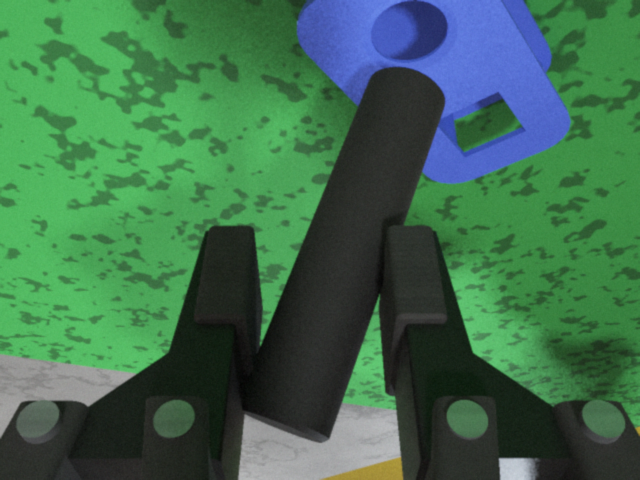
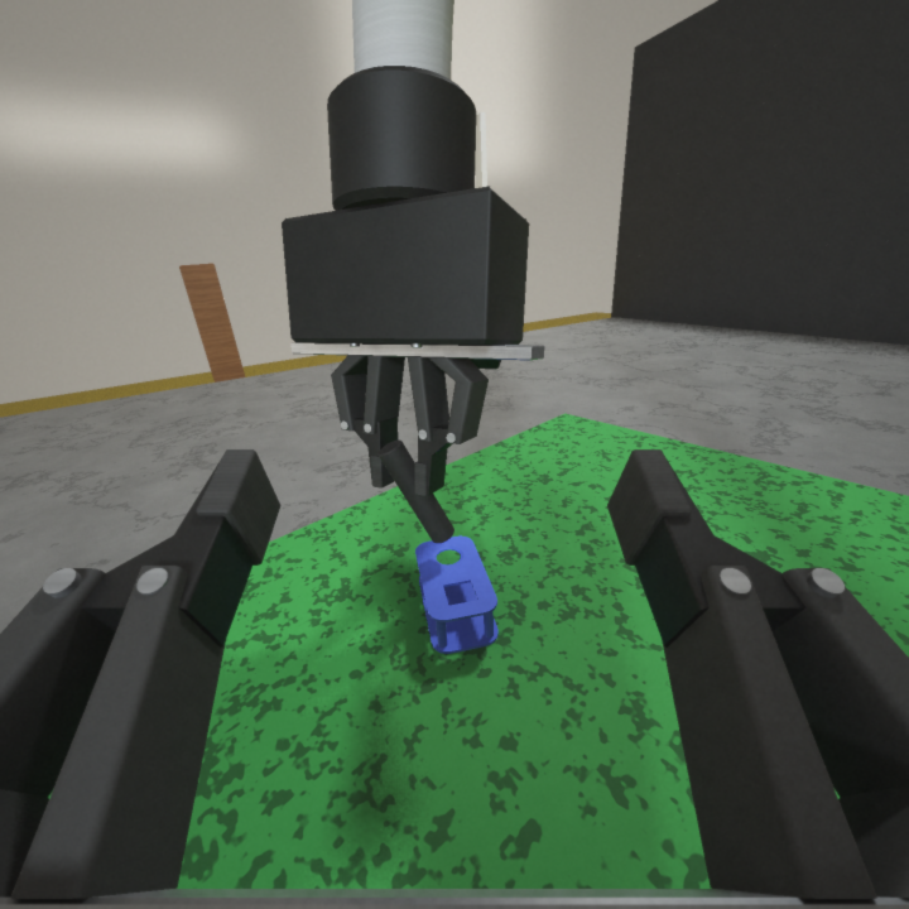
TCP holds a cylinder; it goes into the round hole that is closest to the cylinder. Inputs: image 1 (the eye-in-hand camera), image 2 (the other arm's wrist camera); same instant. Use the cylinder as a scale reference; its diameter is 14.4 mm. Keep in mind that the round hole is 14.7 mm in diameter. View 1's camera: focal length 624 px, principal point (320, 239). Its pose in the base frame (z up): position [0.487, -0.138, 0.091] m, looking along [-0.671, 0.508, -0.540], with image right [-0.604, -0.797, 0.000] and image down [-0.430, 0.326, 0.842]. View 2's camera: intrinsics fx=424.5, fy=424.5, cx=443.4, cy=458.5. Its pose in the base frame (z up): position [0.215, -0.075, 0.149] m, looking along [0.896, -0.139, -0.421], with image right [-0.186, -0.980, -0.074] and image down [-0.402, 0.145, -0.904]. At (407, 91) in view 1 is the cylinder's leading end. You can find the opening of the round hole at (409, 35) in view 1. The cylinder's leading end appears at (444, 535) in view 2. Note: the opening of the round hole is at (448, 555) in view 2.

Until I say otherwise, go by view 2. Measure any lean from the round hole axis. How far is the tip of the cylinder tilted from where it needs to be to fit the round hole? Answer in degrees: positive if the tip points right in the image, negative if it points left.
+23°

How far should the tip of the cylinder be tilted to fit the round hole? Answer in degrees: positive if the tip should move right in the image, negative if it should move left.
-23°
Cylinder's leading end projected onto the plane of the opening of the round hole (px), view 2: (445, 555)
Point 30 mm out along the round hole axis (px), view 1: (423, 156)
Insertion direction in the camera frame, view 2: [0.07, 0.90, 0.42]
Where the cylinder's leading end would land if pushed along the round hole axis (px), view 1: (402, 38)
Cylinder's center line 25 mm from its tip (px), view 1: (362, 209)
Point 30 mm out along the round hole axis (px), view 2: (444, 511)
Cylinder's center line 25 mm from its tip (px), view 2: (423, 501)
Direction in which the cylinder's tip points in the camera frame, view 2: [0.45, 0.81, 0.38]

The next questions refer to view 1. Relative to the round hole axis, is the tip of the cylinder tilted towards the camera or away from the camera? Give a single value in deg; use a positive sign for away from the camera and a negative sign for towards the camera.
-6

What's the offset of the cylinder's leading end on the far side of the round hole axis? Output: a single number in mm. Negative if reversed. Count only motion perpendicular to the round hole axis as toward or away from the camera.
0.4
